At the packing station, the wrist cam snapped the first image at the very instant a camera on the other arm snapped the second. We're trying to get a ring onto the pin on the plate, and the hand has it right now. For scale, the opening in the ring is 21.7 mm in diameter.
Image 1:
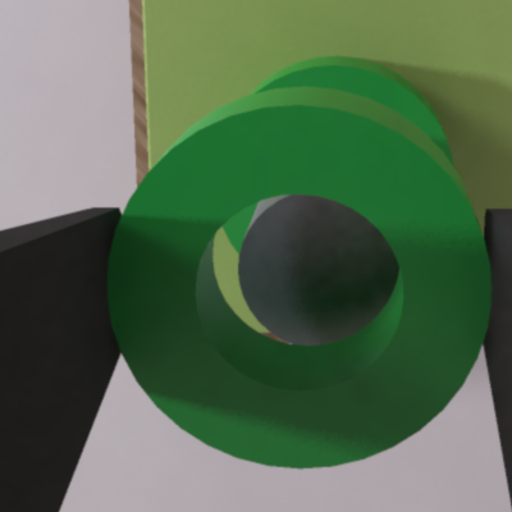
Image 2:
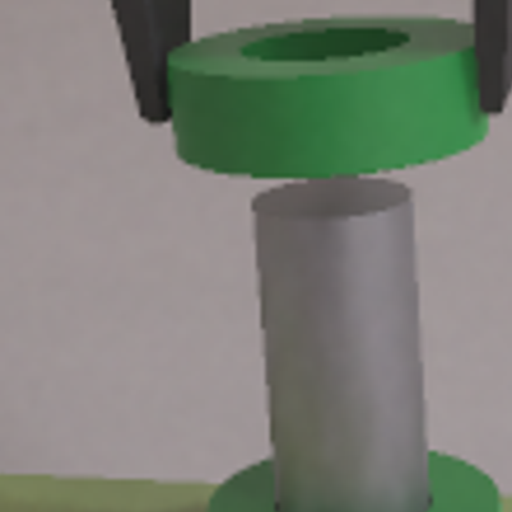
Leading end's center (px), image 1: (306, 258)
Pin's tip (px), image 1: (322, 271)
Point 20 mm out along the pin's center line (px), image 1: (313, 332)
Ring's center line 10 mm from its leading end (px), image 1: (301, 287)
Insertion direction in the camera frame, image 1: [0.00, -0.24, 0.97]
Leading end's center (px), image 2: (330, 138)
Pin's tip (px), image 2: (331, 197)
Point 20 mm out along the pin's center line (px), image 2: (321, 47)
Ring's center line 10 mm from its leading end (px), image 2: (325, 61)
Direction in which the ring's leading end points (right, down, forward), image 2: [0.10, 0.97, 0.24]
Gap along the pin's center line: 9.0 mm
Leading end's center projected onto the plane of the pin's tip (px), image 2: (335, 206)
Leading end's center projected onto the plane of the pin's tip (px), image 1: (311, 235)
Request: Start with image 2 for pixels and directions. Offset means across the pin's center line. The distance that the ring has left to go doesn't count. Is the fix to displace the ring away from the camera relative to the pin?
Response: Yes
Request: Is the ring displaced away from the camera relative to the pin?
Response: No
